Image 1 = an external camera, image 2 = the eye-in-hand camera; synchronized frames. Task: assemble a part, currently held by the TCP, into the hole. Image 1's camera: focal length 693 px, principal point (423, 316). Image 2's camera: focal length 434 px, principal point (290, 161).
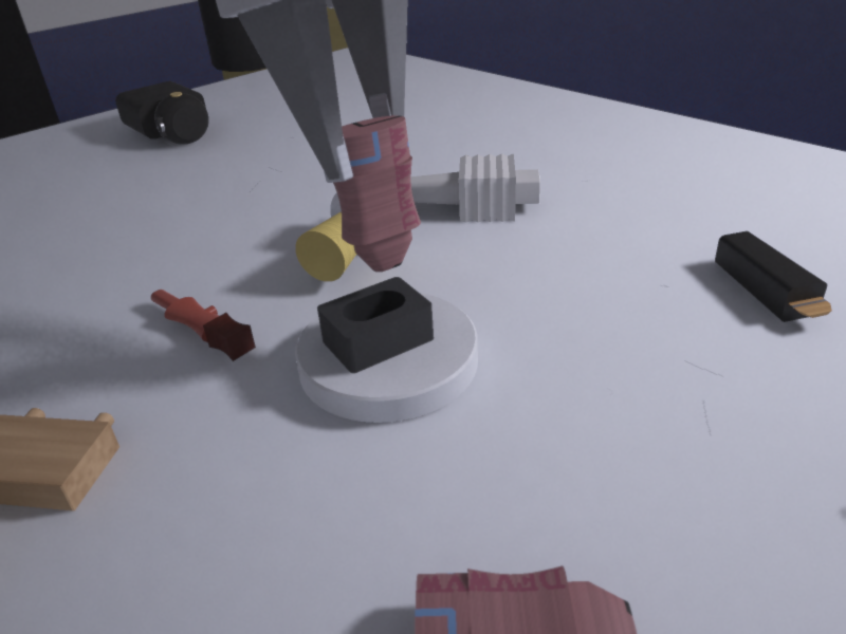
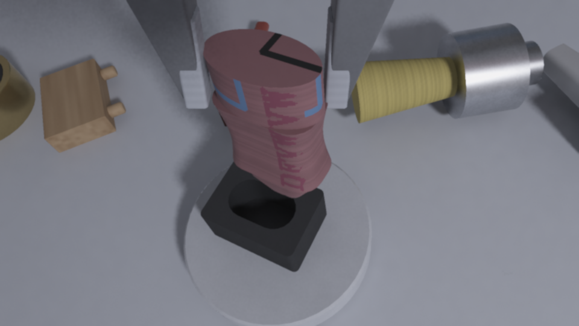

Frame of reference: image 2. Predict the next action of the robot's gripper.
Tilt the part's tail end 3° left and 4° to the near side, pivoting on its lower end. Twist it 2° counterclockwise, as seen from its tail end. Shift the part 9 mm left and 4 mm to the far side. Then push it straight in.

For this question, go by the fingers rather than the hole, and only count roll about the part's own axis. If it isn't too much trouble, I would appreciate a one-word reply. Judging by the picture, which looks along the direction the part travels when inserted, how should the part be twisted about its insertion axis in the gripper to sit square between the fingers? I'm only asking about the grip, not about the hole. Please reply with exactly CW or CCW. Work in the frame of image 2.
CCW

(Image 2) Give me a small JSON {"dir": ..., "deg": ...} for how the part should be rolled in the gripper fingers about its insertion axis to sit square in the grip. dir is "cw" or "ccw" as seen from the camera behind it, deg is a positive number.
{"dir": "ccw", "deg": 31}
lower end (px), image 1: (387, 266)
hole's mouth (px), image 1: (374, 305)
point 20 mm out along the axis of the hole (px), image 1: (368, 256)
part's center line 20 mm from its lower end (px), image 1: (378, 213)
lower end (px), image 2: (287, 186)
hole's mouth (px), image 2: (261, 203)
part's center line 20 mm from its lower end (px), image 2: (278, 145)
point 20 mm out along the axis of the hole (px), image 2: (248, 172)
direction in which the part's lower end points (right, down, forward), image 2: [0.11, 0.60, 0.80]
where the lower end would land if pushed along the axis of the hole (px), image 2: (291, 202)
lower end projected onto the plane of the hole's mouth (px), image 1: (389, 291)

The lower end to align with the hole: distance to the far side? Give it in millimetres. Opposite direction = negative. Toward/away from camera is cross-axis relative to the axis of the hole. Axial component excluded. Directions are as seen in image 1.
-8

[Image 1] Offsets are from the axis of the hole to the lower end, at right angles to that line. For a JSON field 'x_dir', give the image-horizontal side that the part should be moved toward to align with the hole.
left
